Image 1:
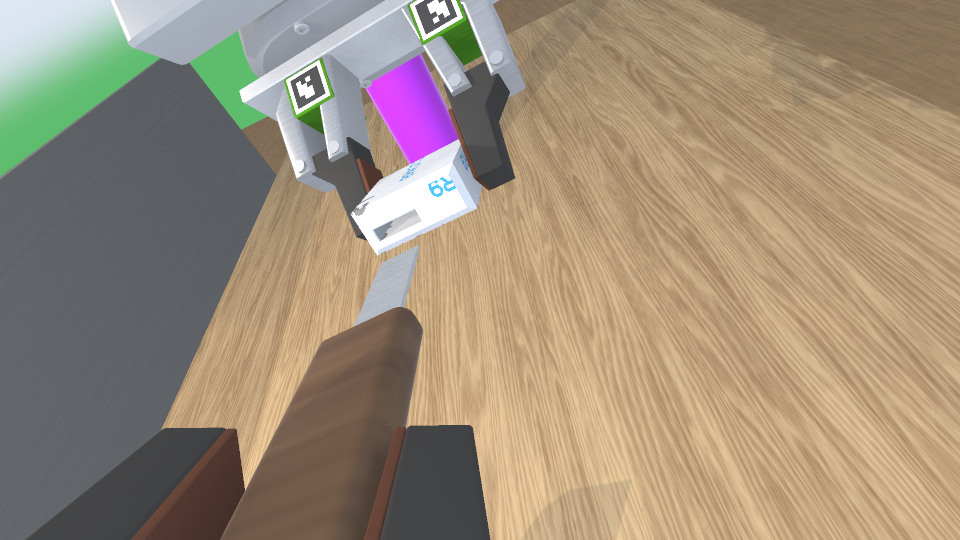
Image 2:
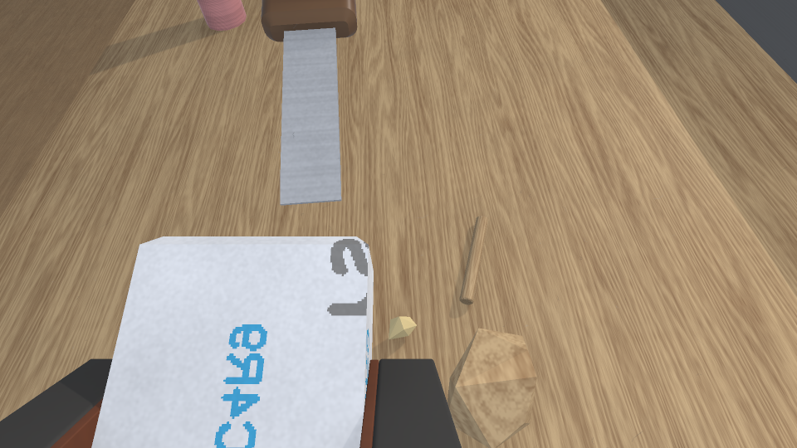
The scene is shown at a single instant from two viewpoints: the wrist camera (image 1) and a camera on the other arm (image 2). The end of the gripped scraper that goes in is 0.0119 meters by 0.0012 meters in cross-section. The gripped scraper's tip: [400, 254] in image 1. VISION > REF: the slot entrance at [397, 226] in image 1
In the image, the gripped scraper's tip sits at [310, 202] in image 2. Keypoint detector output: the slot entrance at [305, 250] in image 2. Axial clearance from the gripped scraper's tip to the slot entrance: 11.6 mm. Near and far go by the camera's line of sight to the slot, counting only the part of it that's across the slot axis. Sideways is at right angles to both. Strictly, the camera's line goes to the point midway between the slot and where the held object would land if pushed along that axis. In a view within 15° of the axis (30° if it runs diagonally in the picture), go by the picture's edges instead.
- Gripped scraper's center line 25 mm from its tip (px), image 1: [386, 294]
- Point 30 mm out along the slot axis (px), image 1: [372, 269]
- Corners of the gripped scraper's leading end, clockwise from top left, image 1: [381, 262], [418, 244], [419, 246], [383, 264]
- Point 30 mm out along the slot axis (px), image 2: [317, 108]
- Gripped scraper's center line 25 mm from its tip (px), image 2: [310, 98]
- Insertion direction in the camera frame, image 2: [0.00, 0.93, -0.38]
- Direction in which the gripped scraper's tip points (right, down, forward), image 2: [0.08, 0.92, -0.38]
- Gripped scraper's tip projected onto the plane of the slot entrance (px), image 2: [306, 259]
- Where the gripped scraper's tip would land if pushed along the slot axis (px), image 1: [408, 239]
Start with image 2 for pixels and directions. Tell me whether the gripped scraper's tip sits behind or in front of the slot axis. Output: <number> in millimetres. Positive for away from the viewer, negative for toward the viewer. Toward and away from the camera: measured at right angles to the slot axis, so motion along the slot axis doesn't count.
5.1
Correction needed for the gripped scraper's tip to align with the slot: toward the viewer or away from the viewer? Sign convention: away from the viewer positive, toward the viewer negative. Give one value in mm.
-5.1
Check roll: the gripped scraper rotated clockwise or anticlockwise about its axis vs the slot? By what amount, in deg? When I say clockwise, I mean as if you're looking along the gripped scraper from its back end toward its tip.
0°
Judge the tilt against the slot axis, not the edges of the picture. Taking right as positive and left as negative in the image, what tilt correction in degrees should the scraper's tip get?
-4°
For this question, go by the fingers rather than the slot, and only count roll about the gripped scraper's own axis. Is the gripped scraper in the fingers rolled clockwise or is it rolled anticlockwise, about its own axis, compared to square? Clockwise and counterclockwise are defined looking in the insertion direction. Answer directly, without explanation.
Anticlockwise
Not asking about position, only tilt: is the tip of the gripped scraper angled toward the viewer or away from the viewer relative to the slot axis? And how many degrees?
1° toward
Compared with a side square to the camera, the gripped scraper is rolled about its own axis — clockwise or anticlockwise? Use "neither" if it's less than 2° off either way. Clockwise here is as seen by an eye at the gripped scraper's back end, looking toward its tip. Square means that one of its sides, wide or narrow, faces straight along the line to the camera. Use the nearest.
Clockwise
